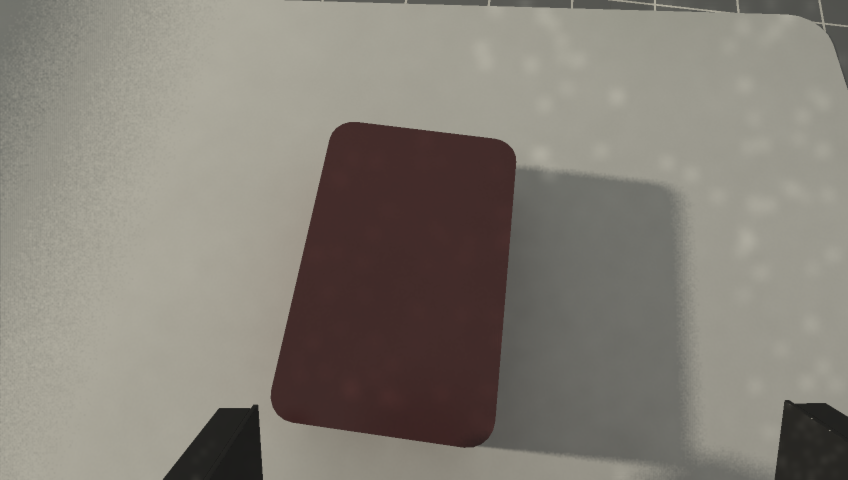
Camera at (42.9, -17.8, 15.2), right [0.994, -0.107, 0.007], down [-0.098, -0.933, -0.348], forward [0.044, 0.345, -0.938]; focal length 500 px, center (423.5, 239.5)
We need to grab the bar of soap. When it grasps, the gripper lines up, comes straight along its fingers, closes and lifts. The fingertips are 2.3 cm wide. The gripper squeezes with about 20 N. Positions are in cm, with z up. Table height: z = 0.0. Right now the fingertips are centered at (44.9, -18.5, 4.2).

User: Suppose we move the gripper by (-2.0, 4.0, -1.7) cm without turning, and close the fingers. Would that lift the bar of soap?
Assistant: Yes

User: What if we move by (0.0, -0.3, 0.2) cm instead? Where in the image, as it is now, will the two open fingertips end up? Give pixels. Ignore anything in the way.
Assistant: (259, 471) and (788, 466)
